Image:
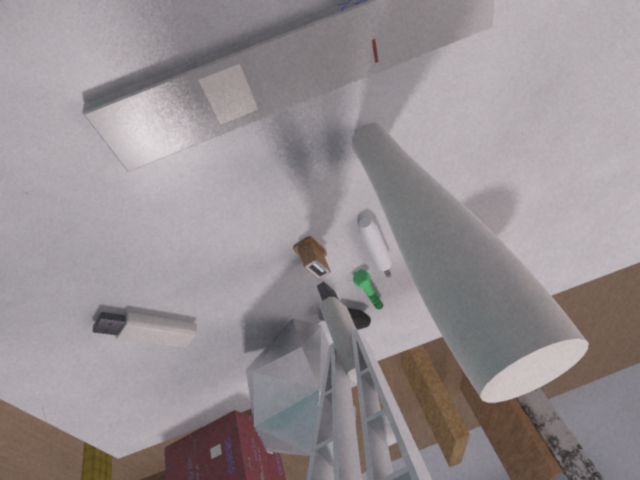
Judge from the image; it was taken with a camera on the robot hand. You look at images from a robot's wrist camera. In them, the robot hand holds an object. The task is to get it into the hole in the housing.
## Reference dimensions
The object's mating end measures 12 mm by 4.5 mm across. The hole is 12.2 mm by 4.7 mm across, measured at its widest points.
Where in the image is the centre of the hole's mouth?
(317, 269)
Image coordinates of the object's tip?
(326, 288)
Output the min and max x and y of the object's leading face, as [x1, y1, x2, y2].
[316, 280, 335, 296]
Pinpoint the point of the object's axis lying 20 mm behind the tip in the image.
(338, 319)
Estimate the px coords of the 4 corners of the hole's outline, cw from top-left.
(308, 266), (315, 262), (327, 272), (320, 277)
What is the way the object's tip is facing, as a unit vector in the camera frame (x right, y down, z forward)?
[-0.28, -0.64, 0.72]
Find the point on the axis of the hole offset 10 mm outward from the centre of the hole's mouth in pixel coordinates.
(323, 284)
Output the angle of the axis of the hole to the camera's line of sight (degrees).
51.8
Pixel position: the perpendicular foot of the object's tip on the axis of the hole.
(325, 287)
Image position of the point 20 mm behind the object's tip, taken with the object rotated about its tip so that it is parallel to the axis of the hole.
(338, 321)
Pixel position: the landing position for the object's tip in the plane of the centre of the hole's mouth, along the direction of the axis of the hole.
(318, 270)
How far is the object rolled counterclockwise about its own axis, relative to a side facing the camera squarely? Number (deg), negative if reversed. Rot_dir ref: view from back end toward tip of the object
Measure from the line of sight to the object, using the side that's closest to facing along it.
17.7
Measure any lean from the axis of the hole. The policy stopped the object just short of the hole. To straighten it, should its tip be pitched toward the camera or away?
Its tip should be pitched toward the camera.
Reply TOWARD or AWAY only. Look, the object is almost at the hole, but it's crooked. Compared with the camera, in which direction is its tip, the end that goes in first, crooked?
AWAY
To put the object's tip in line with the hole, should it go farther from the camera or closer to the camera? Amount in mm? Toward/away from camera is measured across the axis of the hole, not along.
1.0 mm closer
